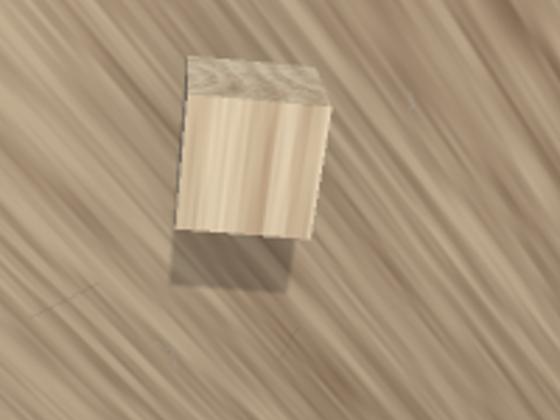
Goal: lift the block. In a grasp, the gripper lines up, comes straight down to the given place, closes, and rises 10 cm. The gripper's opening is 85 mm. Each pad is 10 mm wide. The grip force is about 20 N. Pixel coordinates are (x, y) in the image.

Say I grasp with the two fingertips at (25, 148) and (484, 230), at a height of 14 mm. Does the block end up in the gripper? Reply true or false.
true
